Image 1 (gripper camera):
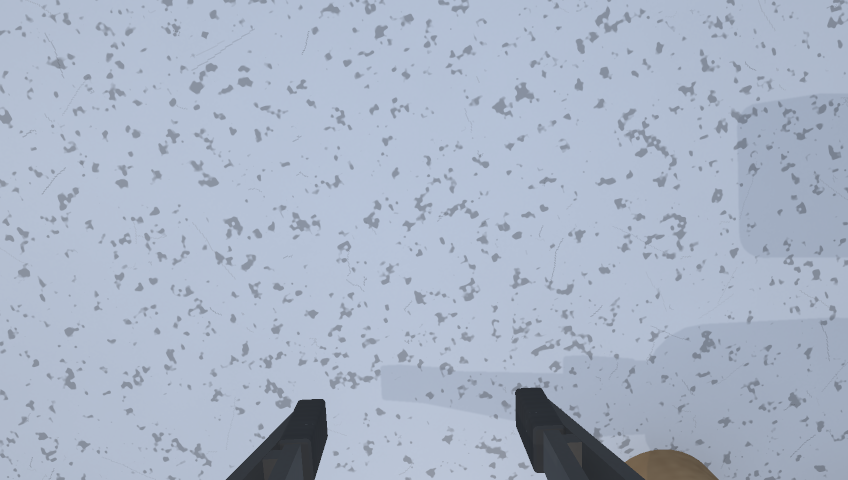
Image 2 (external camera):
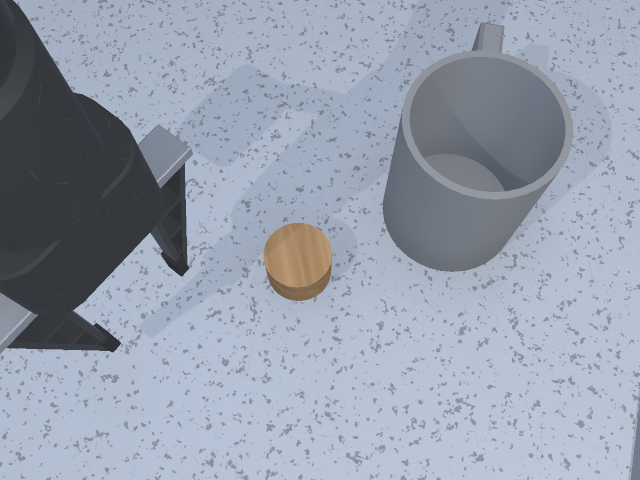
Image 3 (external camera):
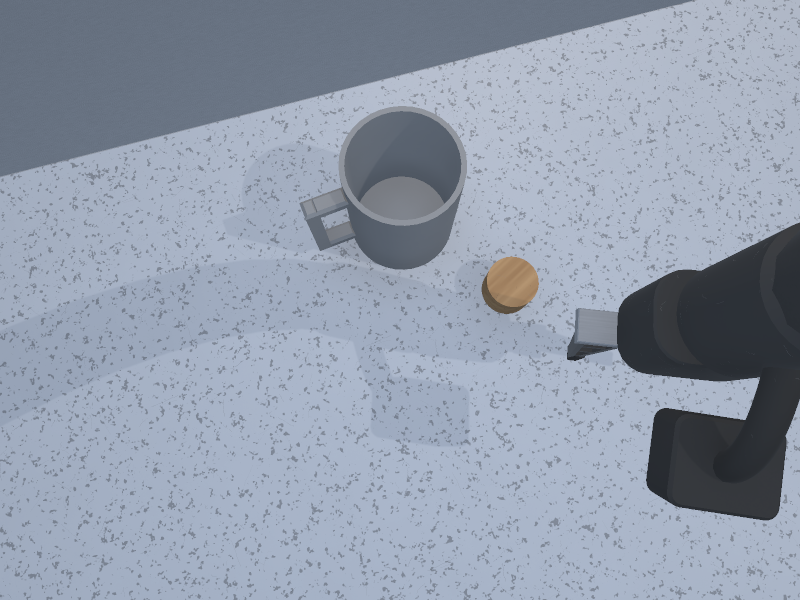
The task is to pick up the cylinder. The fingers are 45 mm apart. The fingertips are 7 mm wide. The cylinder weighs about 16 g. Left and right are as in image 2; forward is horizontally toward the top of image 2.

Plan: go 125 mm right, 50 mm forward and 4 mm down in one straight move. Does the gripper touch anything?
Yes.
